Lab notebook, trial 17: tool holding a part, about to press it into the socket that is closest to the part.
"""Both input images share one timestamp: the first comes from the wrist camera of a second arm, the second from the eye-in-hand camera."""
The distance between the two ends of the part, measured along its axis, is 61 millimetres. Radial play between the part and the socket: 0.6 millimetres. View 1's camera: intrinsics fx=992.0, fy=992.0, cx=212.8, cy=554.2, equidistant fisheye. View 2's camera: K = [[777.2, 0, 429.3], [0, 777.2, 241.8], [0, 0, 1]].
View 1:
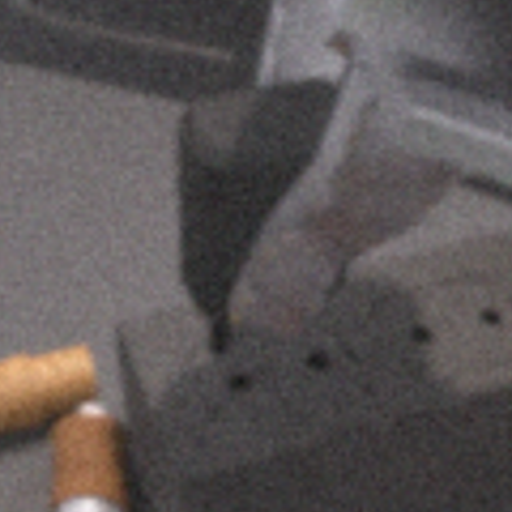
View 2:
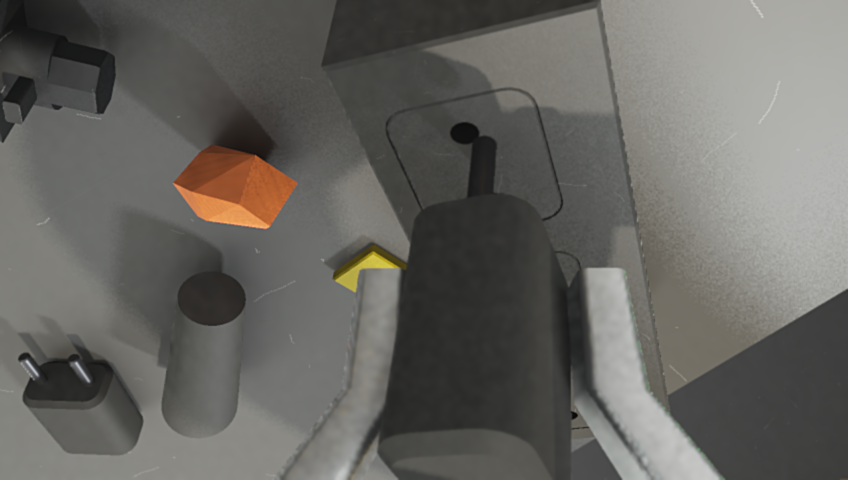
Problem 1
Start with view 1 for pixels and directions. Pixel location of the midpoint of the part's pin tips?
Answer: (259, 337)
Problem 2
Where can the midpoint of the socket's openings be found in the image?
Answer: (278, 371)
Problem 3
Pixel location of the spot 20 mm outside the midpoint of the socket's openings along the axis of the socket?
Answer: (282, 307)
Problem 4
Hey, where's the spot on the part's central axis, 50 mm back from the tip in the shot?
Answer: (273, 161)
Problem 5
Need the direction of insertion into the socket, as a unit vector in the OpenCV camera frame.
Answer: [0.01, 0.52, 0.85]
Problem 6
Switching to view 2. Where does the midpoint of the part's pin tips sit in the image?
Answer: (500, 179)
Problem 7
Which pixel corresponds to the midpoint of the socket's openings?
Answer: (477, 168)
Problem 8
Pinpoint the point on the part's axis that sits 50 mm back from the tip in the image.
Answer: (483, 425)
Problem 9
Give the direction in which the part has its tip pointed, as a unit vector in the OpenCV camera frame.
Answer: [0.11, -0.77, 0.63]
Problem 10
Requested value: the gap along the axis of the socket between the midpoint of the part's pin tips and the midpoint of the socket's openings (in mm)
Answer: 7 mm
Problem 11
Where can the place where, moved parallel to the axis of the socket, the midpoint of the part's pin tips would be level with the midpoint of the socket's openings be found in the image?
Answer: (500, 153)
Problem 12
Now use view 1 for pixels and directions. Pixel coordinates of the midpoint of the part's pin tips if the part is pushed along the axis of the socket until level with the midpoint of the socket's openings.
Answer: (258, 358)
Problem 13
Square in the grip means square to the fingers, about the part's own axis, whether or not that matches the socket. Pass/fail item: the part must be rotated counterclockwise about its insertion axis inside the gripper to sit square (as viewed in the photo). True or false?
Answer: False
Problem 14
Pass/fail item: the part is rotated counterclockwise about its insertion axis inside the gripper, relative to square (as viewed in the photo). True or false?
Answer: True
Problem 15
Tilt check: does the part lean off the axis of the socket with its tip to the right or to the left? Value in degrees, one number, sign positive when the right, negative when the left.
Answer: -2
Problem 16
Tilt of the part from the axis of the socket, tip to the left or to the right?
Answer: left
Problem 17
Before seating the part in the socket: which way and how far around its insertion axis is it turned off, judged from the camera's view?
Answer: counterclockwise 3°
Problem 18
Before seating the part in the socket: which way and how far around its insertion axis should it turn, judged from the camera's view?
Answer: clockwise 3°
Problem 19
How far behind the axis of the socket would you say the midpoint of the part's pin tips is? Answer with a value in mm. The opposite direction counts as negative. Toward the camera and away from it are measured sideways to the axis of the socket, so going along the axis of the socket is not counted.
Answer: 4
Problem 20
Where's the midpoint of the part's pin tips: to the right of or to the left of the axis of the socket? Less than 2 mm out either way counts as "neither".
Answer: left
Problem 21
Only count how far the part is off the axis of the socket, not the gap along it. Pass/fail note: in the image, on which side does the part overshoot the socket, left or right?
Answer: Left
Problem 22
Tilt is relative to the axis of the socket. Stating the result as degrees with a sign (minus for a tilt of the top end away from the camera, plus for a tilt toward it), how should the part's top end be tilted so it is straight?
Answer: -3°
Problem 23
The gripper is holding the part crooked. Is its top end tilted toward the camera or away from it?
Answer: toward
